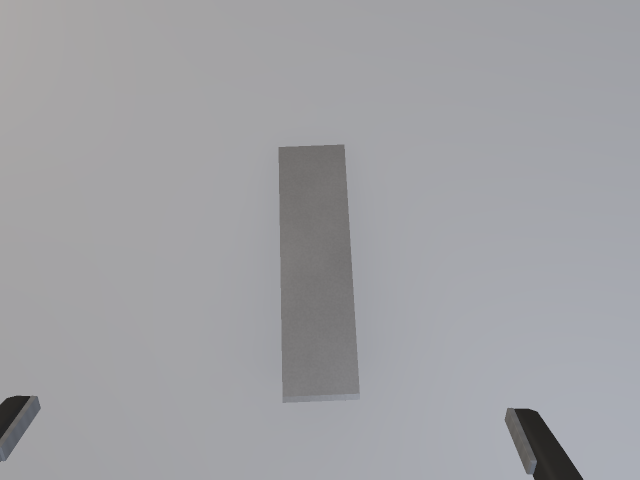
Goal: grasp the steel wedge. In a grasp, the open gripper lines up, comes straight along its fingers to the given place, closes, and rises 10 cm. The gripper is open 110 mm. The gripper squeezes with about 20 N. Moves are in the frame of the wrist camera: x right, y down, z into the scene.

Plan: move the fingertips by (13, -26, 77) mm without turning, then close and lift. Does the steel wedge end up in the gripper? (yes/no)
yes

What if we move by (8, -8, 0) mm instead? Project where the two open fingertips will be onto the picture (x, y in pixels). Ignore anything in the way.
(73, 366) and (538, 378)

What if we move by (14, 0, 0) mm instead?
(99, 401) and (565, 413)
